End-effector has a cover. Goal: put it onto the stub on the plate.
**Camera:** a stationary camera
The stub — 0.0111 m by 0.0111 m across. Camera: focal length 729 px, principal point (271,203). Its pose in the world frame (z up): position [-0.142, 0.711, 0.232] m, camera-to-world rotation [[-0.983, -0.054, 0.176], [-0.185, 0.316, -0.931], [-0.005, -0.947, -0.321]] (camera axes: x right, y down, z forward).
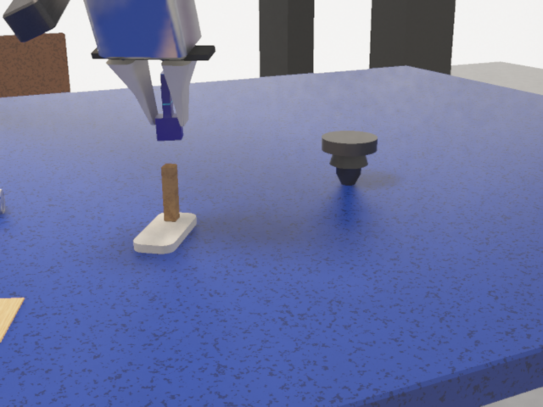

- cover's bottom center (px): (170,138)
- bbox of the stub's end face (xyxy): [162, 163, 175, 166]
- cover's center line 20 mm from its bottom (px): (168,114)
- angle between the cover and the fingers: 20.0°
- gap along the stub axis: 24.3 mm
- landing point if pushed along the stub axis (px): (171,165)
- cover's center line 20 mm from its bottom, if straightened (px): (169,115)
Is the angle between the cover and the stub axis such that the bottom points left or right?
right
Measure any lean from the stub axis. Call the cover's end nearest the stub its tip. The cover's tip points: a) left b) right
b
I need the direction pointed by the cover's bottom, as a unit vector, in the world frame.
[-0.03, 0.02, -1.00]
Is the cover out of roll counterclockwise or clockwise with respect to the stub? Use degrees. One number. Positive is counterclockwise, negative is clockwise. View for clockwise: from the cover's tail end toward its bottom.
12.6
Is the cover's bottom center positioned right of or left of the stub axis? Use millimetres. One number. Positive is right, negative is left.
2.3
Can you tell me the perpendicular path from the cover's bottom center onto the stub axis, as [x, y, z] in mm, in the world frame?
[3.4, -2.6, 0.0]
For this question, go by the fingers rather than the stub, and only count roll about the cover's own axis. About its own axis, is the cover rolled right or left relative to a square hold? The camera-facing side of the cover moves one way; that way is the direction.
right
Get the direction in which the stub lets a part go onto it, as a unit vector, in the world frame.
[0.00, 0.00, -1.00]
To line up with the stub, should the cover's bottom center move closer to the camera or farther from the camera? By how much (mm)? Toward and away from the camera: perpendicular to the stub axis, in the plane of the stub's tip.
Unclear from this view: somewhere between 1.0 mm farther and 15.0 mm farther. I'd look again from closer, or from another side.
